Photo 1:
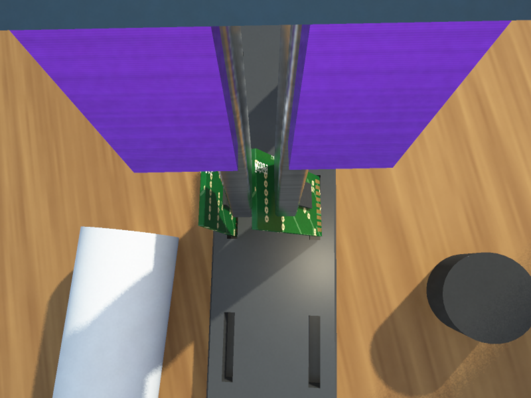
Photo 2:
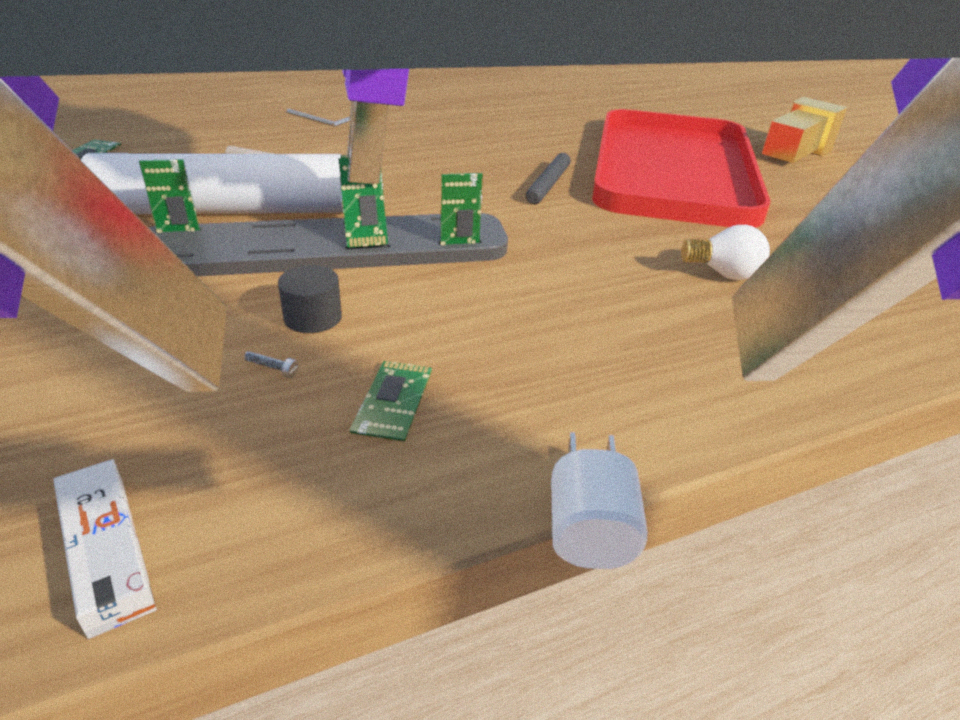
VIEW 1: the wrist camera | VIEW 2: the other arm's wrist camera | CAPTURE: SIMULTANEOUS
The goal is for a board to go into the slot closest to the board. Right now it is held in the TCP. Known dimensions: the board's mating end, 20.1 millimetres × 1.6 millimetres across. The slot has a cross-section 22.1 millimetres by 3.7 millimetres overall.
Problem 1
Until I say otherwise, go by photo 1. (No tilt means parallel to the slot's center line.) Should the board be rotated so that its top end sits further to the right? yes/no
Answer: yes

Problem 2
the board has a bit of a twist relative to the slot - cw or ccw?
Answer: ccw

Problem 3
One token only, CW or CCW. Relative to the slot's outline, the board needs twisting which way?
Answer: CW

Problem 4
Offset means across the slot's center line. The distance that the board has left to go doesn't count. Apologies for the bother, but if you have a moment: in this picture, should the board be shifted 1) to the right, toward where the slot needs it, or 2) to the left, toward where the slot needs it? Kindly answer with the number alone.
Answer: 2

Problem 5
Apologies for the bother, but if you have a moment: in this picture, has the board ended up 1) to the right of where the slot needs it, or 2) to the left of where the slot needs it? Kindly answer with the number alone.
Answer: 1

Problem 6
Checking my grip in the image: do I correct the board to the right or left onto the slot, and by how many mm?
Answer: Left, 1.3 mm
